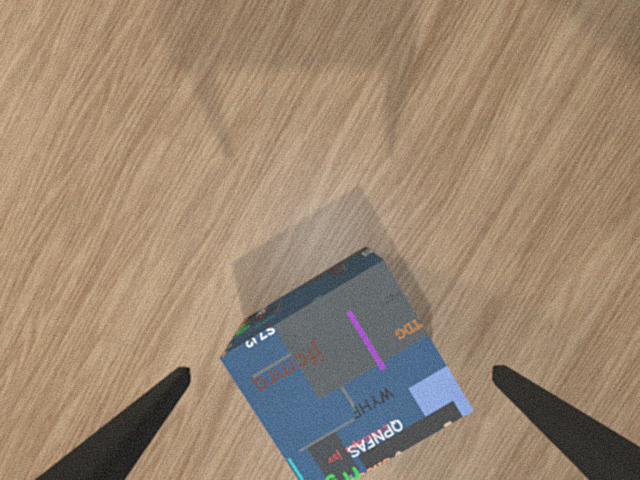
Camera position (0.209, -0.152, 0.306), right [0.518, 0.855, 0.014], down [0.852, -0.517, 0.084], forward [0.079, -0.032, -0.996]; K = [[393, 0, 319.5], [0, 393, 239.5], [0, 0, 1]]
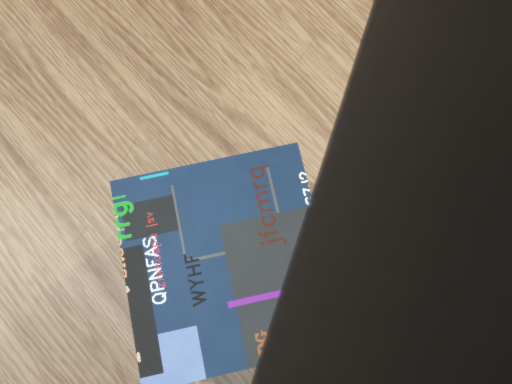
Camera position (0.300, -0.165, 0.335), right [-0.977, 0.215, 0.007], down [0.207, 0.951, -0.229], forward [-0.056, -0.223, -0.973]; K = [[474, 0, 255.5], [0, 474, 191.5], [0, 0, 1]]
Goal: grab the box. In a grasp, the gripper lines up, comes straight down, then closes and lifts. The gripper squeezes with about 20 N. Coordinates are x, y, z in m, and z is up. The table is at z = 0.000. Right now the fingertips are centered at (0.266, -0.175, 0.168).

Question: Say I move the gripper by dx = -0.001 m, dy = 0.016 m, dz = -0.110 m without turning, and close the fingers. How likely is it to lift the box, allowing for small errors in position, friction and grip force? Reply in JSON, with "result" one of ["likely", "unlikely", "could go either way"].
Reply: {"result": "unlikely"}

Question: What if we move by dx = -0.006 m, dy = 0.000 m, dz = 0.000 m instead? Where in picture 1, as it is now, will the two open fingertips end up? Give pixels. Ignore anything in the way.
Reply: (181, 360) and (483, 359)
